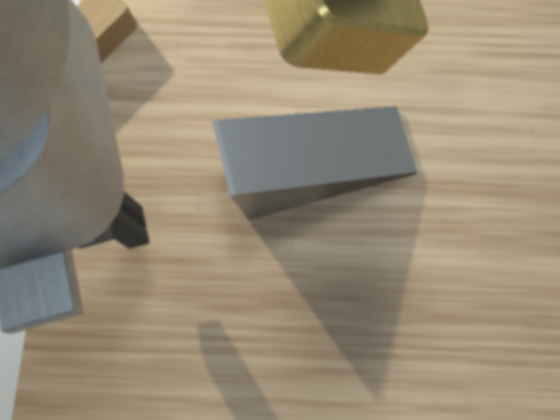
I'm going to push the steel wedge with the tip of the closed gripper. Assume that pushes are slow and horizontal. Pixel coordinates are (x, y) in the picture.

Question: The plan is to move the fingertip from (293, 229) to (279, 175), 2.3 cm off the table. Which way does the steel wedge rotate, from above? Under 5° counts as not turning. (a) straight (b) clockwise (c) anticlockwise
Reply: b
